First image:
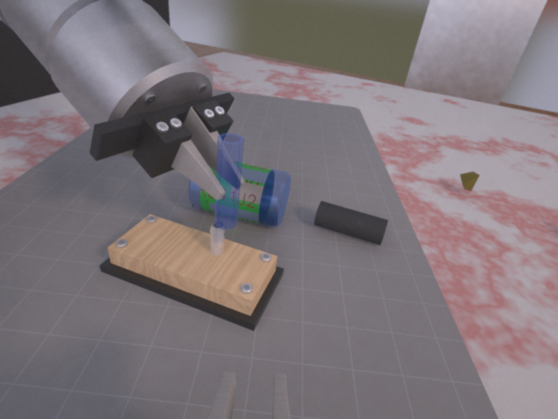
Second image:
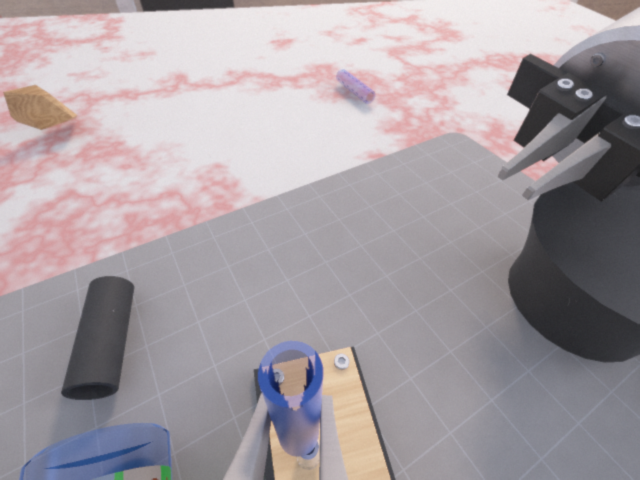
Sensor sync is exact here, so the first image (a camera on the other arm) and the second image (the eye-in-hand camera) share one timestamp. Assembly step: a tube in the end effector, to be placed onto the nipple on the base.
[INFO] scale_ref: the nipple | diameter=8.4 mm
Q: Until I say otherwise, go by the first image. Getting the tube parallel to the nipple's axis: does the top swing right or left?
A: left
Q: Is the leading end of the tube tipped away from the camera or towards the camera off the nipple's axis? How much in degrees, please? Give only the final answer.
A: 1° away
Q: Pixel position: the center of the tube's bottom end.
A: [225, 223]
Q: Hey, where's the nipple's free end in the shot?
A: [217, 224]
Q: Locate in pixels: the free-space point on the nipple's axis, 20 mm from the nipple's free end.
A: [217, 194]
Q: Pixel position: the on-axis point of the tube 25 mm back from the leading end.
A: [228, 185]
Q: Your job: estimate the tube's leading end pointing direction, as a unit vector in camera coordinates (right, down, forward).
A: [-0.14, 0.81, 0.57]
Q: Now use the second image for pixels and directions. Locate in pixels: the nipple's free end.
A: [308, 446]
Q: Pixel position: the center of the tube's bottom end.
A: [298, 432]
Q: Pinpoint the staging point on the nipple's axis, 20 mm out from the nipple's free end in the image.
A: [307, 435]
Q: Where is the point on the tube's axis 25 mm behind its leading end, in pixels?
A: [295, 410]
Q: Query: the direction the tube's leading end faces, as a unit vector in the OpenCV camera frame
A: [-0.02, 0.67, 0.74]
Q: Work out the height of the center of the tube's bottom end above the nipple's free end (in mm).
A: 1.3
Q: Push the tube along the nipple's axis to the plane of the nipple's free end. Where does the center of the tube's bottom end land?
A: [298, 433]
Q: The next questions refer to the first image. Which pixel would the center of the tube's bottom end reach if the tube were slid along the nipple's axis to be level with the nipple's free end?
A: [225, 224]
